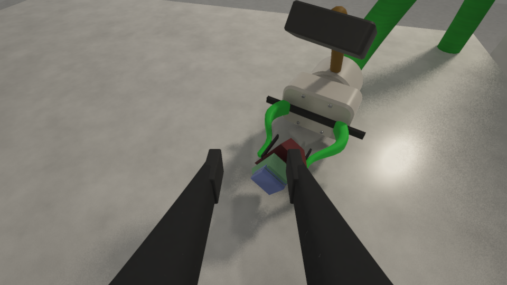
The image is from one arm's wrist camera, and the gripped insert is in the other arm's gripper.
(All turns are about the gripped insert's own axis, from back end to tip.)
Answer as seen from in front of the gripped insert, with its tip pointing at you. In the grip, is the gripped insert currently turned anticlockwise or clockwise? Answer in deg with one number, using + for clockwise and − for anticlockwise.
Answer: 29.7
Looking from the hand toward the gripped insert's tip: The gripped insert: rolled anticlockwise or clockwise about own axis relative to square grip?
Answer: anticlockwise
